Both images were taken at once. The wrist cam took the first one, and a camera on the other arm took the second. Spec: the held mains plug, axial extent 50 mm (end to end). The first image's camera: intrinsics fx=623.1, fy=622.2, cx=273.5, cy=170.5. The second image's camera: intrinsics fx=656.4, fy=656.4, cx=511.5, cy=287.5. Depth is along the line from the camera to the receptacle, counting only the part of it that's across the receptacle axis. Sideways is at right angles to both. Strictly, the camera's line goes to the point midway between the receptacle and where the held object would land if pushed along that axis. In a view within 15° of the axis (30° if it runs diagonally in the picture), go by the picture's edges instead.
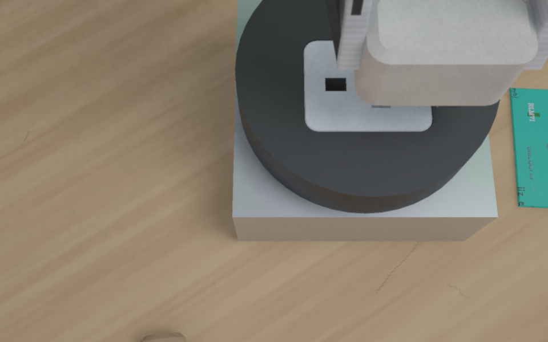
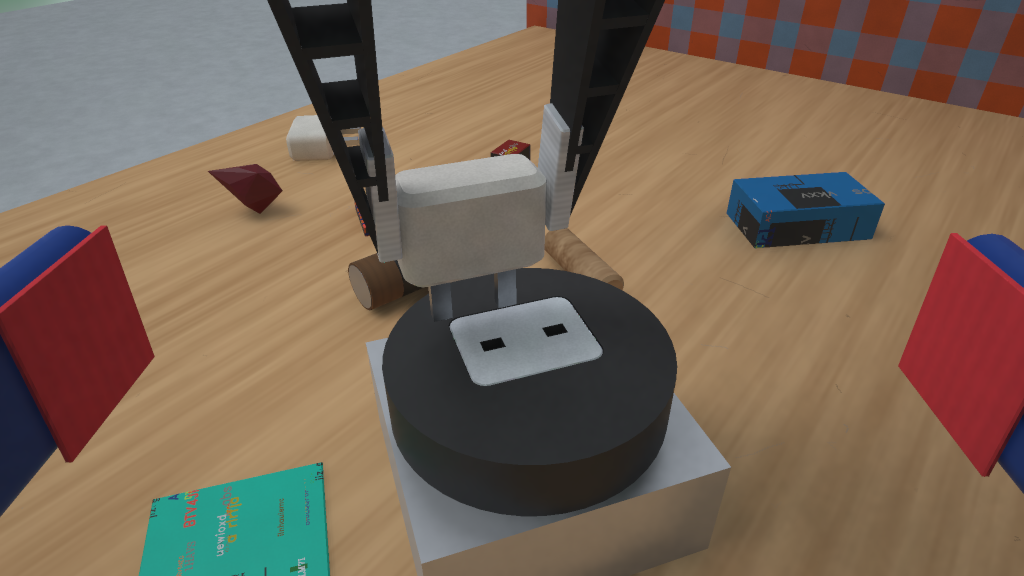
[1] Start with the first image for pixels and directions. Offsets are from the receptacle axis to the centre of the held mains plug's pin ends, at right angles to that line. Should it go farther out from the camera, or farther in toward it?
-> Farther out from the camera, 4.2 mm.

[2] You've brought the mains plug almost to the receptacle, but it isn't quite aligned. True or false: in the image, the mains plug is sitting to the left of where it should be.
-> False

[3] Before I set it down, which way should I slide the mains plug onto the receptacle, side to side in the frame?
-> Left
